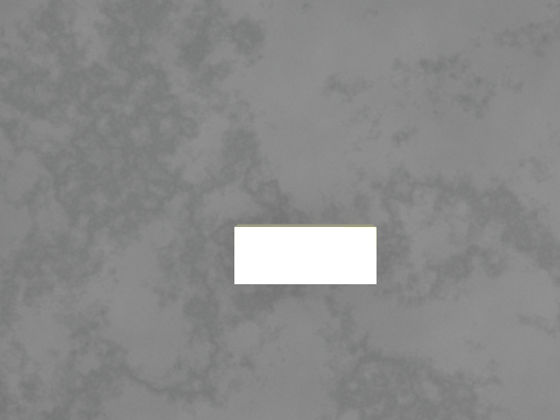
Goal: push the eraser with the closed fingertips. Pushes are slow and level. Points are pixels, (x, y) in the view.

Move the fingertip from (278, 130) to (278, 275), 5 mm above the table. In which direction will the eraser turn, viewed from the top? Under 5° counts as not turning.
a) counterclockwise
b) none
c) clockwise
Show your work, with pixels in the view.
In the view, it goes mostly down.
The center of mass is at (305, 253).
The push's line passes left of the center of mass.
Pushing down, left of the center of mass, turns it counterclockwise.
Answer: a
